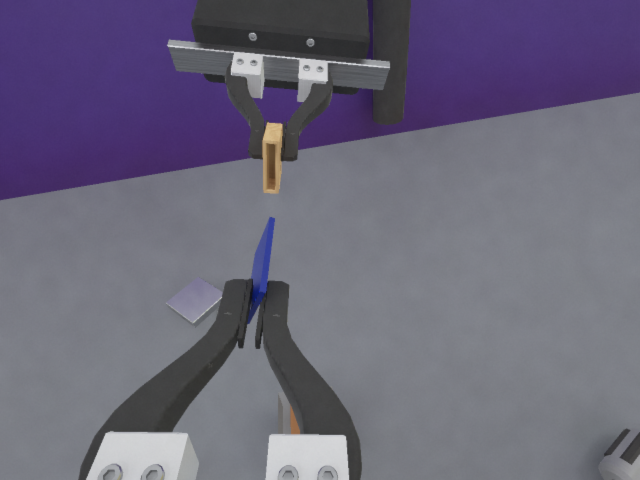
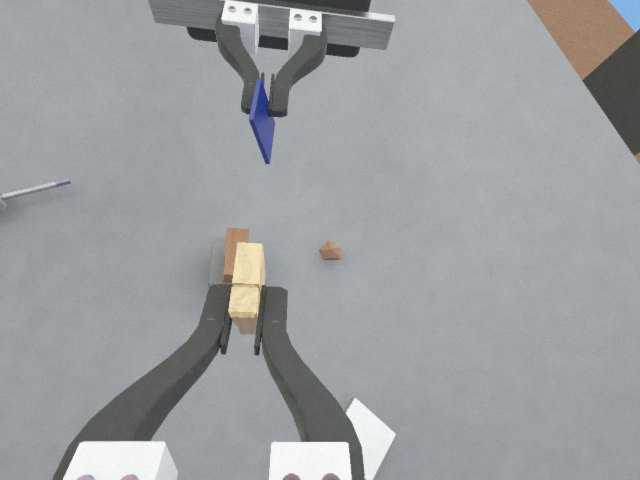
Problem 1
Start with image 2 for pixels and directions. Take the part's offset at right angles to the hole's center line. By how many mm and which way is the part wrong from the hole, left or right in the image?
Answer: 2.3 mm left
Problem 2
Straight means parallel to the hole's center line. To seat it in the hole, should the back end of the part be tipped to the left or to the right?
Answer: left
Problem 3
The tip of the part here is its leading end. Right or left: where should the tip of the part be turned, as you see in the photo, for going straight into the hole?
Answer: right
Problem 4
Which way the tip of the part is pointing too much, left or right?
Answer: It points too much to the left.
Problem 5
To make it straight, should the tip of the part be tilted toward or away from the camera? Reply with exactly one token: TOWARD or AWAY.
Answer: AWAY
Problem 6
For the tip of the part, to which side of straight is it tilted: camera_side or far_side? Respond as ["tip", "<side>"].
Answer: ["tip", "camera_side"]
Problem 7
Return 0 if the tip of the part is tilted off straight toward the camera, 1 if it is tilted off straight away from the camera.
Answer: 0
